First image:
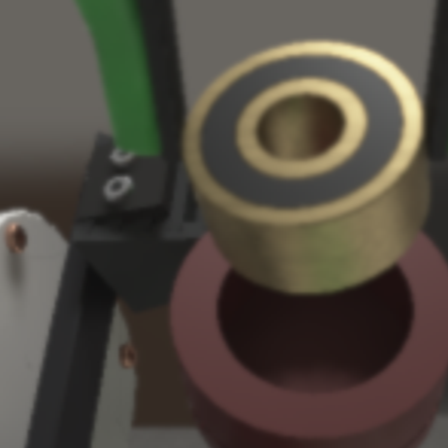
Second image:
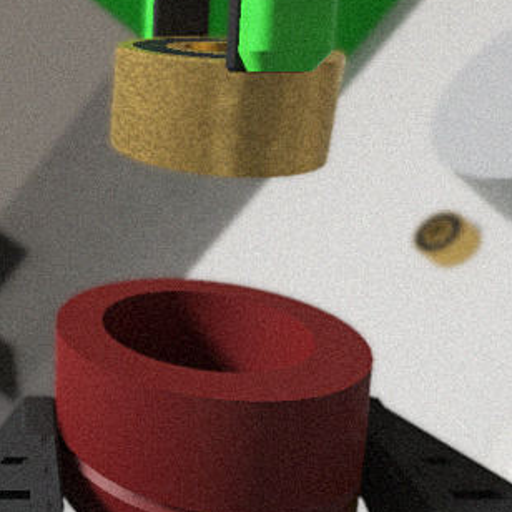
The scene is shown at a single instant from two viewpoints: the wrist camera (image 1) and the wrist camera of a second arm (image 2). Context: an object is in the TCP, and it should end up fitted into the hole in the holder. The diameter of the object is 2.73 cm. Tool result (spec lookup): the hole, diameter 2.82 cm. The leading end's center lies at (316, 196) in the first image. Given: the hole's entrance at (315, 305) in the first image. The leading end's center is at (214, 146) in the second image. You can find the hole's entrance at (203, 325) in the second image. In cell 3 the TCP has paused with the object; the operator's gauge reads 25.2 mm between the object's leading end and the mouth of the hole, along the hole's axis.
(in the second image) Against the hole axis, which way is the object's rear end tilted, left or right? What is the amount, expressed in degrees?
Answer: 3.3° right
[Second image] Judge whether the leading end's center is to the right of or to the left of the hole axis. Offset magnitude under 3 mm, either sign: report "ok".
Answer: ok
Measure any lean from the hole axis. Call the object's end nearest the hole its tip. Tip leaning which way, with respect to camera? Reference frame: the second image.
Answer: Away from the camera.
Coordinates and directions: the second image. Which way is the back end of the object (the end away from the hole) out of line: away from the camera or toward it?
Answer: Toward it
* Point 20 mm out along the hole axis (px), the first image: (316, 221)
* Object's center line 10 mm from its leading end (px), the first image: (304, 143)
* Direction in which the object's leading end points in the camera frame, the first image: [0.15, 0.67, 0.73]
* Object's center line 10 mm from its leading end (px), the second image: (222, 70)
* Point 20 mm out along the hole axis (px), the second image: (211, 184)
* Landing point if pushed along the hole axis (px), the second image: (204, 325)
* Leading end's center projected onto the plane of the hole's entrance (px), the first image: (315, 305)
